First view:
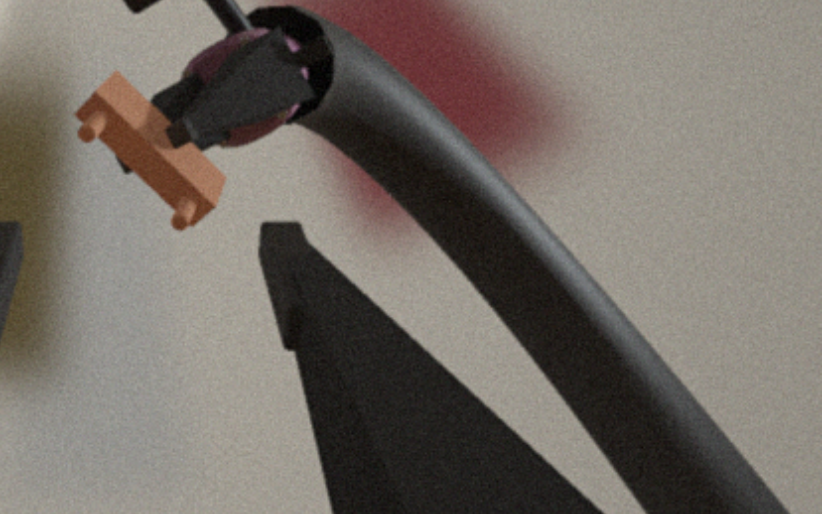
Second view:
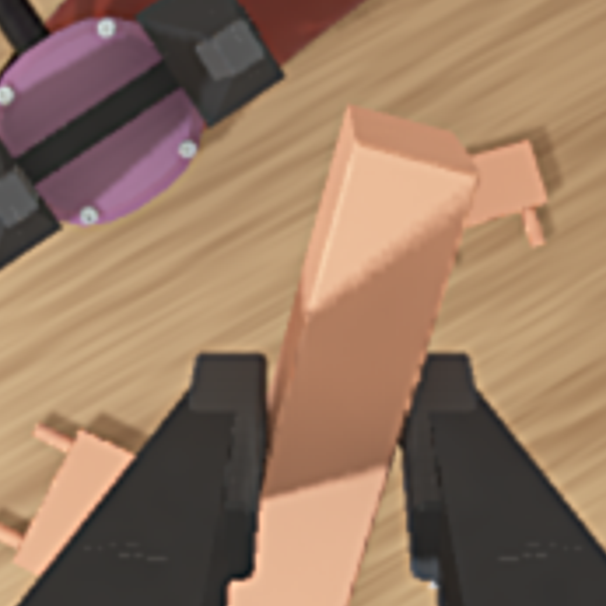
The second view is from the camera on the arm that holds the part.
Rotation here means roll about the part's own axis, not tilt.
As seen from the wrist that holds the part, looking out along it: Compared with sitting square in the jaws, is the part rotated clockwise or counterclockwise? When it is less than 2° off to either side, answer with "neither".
clockwise
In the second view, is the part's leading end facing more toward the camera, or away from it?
away
